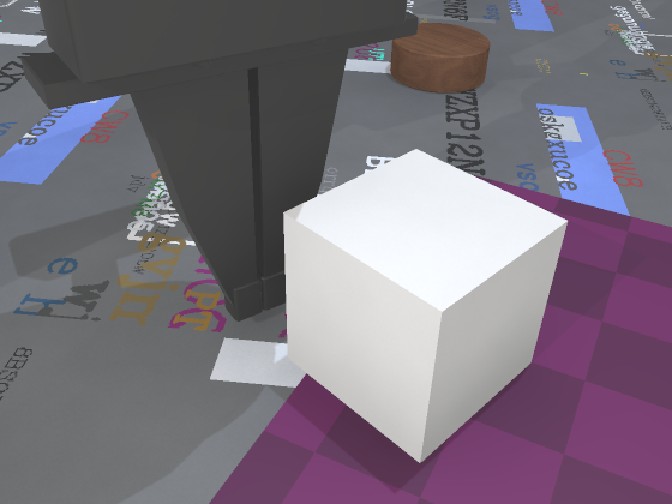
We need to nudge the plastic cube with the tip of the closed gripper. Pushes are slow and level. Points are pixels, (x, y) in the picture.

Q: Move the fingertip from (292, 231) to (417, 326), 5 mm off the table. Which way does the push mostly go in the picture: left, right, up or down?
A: right

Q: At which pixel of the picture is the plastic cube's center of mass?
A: (418, 294)

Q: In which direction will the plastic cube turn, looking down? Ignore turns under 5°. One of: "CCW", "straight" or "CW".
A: CW
